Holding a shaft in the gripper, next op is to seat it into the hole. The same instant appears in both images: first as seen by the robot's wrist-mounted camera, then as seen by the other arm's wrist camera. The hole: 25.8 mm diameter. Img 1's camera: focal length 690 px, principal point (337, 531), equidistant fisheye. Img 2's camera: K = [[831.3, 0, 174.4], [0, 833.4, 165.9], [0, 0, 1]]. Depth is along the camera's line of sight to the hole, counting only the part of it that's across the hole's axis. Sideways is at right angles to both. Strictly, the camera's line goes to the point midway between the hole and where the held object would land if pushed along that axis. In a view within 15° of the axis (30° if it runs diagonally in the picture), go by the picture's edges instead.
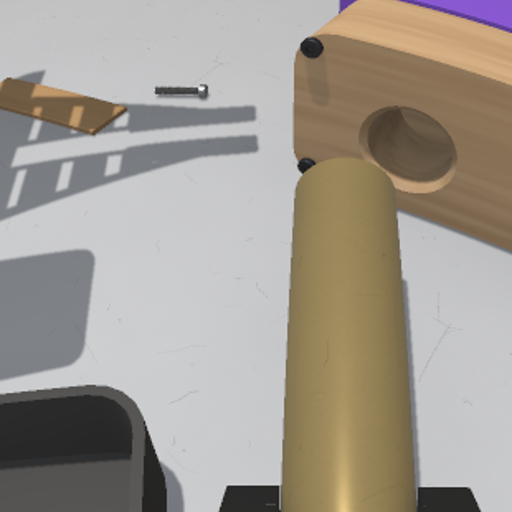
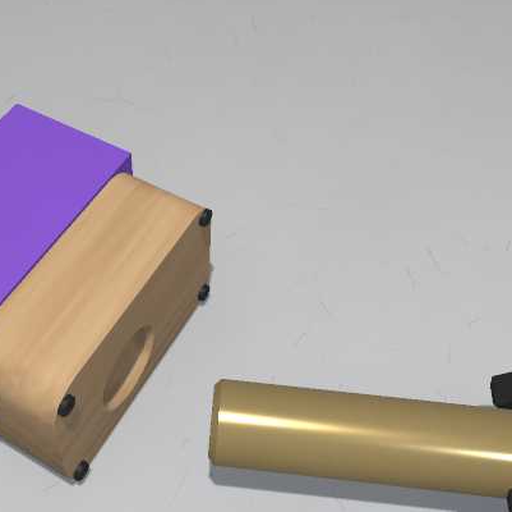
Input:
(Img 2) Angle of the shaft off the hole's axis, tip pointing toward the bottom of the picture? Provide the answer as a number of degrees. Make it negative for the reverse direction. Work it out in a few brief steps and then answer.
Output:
Tip at (211, 420)
50 mm back along its center line: (381, 439)
If it were straight, that would be at (369, 507)
The difference has a component of 67.0 px toward the top of the picture
At about 3.61 px/mm, that's 67.0 / 3.61 = 18.6 mm
Its rear end leans asin(18.6 / 50) = 22° that way, so its tip points toward the bottom of the picture
So: 22

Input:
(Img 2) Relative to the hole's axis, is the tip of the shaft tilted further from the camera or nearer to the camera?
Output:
nearer

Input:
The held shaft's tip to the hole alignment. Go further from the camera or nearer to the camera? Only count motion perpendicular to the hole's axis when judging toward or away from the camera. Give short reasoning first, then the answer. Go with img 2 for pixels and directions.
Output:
Img 2: tip at (211, 420), hole at (129, 367)
Img 1: tip at (344, 190), hole at (407, 151)
Let g be the gap along the axis, d the offset away from img 2's camera, and s the offset downward in img 2
s ≈ 2.1 mm
In img 2 it looks 28.8 mm out along the axis: 0.95 g + 0.31 d = 28.8
In img 1 it looks -6.8 mm across the axis (right is positive): 0.7 d - 0.71 s = -6.8
Solving: g = 32.8 mm, d = -7.6 mm
So: further

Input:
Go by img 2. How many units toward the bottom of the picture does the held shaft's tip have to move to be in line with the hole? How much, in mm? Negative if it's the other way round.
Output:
-2.1
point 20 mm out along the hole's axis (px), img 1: (380, 187)
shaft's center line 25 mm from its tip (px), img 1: (345, 261)
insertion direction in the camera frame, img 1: [0.41, -0.83, 0.37]
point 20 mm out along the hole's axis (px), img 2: (183, 397)
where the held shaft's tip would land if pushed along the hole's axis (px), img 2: (119, 370)
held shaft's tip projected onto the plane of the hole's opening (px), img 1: (393, 129)
